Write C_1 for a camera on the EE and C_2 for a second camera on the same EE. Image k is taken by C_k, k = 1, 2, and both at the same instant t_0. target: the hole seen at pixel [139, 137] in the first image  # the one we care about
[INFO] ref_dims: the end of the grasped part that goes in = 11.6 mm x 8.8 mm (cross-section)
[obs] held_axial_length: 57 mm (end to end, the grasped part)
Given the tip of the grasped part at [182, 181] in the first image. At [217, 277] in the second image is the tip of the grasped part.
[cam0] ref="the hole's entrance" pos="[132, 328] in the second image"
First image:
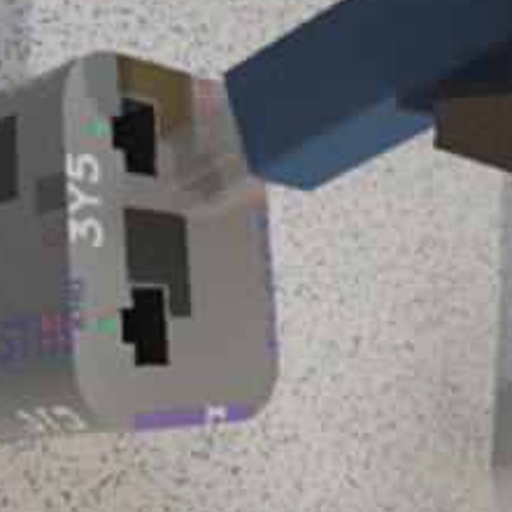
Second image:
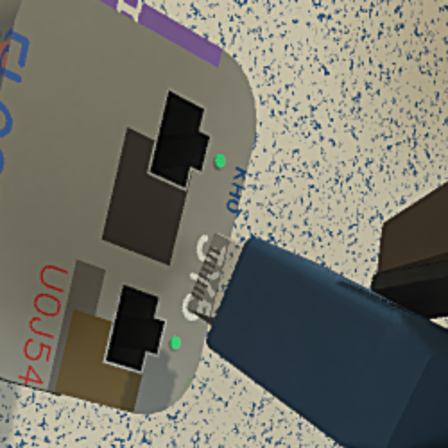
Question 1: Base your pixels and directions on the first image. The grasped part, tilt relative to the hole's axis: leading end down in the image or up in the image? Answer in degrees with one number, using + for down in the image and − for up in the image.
12
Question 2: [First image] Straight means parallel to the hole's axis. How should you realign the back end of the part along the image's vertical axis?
Tilt it down
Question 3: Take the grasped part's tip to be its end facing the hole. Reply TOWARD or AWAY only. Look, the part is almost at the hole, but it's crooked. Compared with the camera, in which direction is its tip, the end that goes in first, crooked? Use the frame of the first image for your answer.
TOWARD
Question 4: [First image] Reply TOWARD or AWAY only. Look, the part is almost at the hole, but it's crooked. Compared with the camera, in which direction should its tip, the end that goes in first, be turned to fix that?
AWAY
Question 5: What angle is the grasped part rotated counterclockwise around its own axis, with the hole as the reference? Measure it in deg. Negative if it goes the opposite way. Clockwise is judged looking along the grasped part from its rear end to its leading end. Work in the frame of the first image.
0
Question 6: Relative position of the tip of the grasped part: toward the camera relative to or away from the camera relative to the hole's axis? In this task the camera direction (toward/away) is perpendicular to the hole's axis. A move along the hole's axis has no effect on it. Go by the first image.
toward
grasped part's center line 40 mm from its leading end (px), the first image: [423, 44]
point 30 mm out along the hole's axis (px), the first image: [290, 88]
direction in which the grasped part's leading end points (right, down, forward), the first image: [-0.79, 0.38, 0.48]
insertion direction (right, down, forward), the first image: [-0.77, 0.15, 0.62]
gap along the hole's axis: 12.9 mm
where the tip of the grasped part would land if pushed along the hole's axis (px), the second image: [169, 273]
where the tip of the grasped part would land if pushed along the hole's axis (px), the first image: [121, 198]
